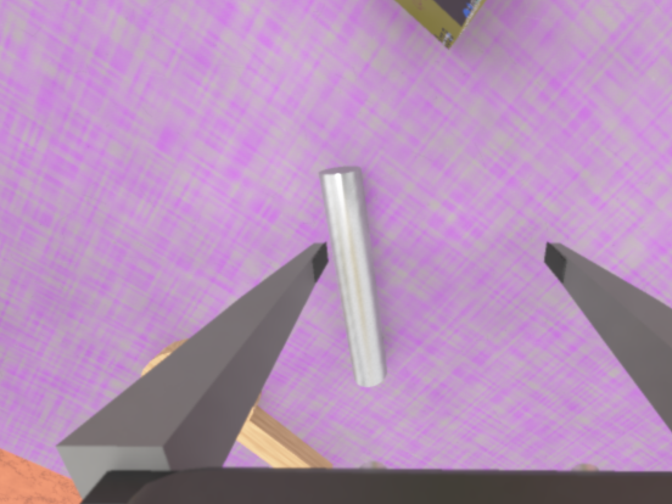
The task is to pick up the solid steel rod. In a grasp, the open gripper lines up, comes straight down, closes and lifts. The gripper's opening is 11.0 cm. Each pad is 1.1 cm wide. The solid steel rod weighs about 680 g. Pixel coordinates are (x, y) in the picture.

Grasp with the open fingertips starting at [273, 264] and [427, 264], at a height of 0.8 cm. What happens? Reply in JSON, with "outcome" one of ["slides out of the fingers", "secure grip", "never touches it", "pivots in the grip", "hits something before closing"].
{"outcome": "secure grip"}
